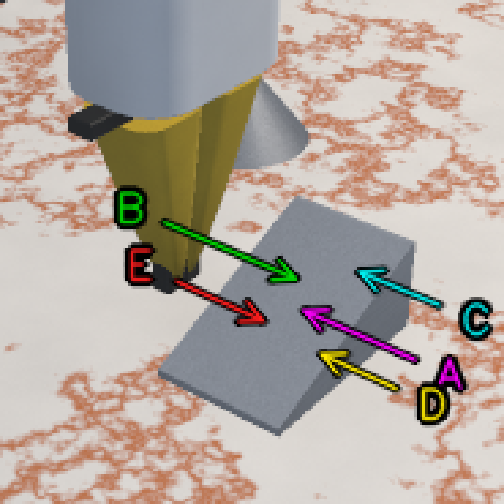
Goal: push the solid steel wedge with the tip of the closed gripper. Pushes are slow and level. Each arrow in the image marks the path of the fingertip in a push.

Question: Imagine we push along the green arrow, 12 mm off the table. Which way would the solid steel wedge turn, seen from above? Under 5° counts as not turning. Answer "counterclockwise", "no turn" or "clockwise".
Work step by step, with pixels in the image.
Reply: The push goes from [164, 222] to [295, 278].
In the image, it goes mostly right.
The center of mass is at [306, 307].
The push's line passes above the center of mass.
Pushing right, above the center of mass, turns it clockwise.
Answer: clockwise
